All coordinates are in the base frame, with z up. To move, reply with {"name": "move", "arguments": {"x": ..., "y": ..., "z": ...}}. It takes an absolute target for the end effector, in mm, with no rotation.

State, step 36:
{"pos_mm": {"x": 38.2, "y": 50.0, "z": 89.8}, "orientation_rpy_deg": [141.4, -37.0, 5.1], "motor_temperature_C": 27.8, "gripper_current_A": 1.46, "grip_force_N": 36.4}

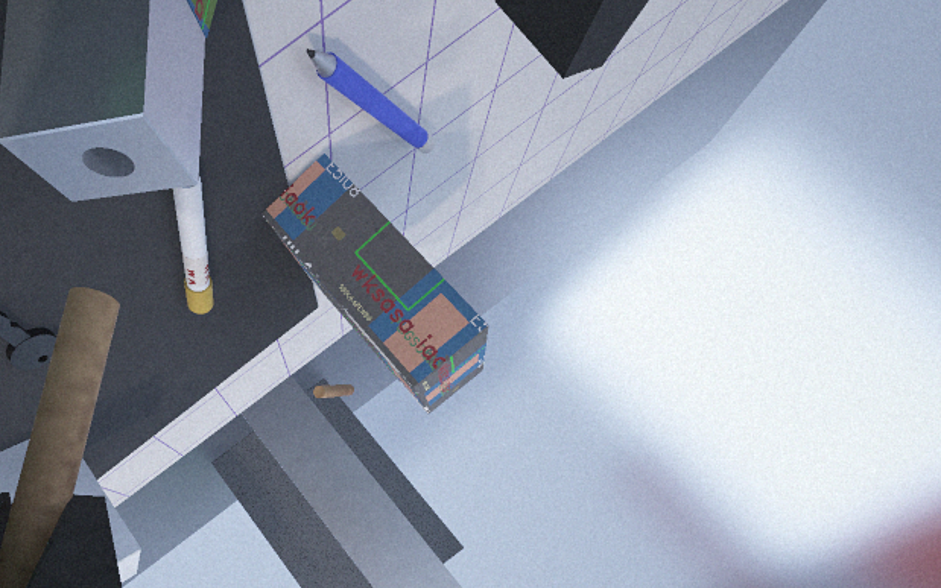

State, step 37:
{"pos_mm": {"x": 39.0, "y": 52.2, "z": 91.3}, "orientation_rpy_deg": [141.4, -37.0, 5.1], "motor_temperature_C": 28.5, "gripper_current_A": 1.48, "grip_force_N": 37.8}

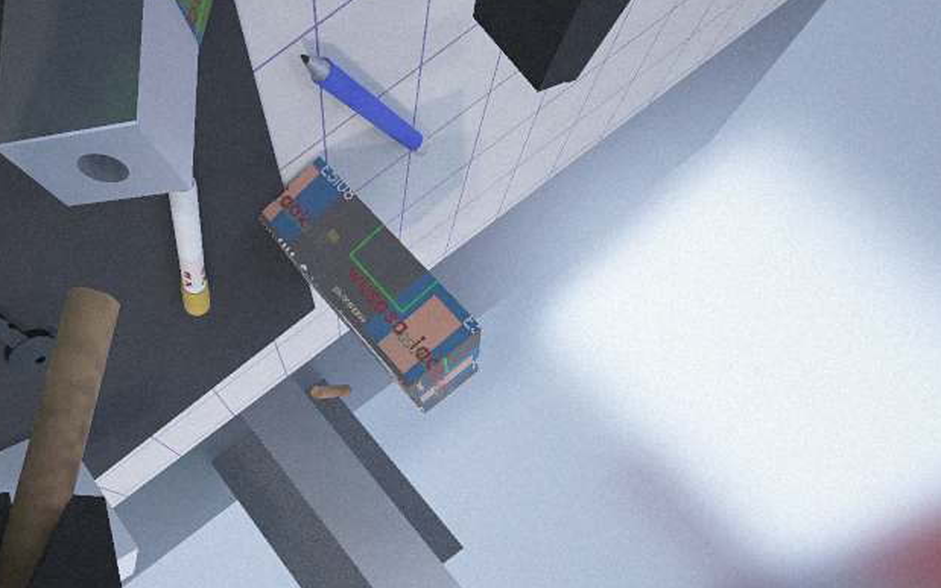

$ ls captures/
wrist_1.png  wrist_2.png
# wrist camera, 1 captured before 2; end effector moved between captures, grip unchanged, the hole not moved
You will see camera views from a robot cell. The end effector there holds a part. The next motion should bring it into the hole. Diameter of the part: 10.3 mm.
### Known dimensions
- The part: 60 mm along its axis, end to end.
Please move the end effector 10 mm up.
{"name": "move", "arguments": {"x": 39.0, "y": 52.2, "z": 101.3}}
